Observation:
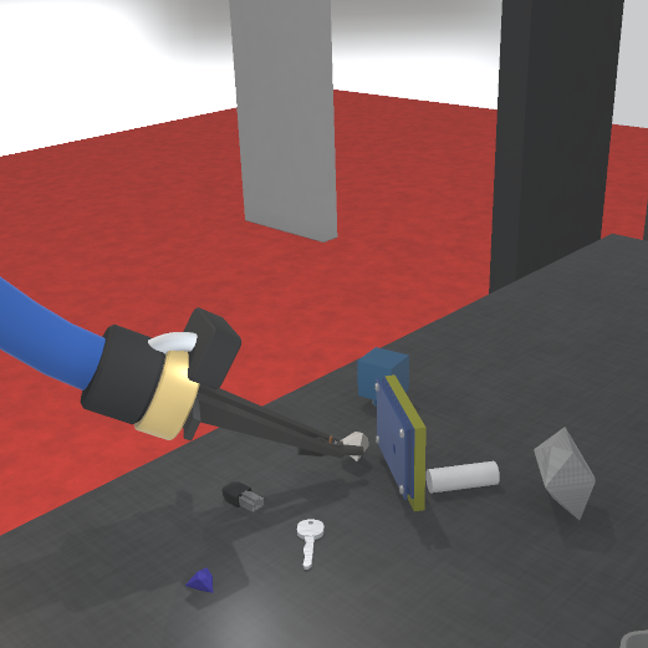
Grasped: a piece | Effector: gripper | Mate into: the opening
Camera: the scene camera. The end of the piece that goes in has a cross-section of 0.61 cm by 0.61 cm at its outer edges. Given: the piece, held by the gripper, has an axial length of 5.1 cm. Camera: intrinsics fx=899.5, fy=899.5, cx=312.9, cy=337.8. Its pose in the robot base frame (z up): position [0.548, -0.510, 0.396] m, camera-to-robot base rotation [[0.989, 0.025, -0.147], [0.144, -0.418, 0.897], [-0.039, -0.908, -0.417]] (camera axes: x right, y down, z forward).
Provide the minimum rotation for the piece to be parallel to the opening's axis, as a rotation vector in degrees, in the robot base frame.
[4, -13, 1]

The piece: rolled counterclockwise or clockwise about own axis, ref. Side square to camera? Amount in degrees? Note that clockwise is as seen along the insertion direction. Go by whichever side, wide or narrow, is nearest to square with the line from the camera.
Unclear from this view: probably between 84° clockwise and 11° clockwise. I'd look again from closer, or from another side.

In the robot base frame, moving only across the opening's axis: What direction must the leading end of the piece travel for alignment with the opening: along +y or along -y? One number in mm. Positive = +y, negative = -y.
-26.0

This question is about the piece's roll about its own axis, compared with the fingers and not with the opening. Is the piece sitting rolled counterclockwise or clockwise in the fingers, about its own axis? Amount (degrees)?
Unclear from this view: probably between 41° clockwise and 32° counterclockwise. I'd look again from closer, or from another side.

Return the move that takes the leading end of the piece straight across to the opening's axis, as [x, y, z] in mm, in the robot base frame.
[8.8, -26.0, 15.9]

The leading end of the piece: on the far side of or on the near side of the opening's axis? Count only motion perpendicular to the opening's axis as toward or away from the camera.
far side

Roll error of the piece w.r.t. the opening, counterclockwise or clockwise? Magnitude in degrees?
Hard to tell from this view: probably between 18° clockwise and 55° counterclockwise. I'd look again from closer, or from another side.

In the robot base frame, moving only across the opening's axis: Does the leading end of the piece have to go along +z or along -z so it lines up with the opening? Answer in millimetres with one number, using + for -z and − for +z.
-15.9

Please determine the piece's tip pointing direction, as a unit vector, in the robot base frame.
[0.93, 0.29, -0.23]

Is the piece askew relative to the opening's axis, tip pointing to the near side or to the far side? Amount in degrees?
Hard to tell from this view: somewhere between 7° to the near side and 30° to the far side. A closer look or another angle would help.

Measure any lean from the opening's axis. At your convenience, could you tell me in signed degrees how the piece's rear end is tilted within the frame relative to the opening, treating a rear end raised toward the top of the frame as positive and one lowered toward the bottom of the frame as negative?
+12°

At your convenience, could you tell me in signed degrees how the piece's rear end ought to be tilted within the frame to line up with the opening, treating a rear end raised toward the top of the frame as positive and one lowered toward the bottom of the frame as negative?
-12°
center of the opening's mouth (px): [394, 448]
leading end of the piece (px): [362, 451]
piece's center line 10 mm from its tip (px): [350, 450]
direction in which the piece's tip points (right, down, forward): [0.97, 0.11, 0.22]
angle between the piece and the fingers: 15°
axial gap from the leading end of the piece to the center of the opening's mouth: 18.1 mm
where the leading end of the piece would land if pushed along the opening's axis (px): [385, 448]
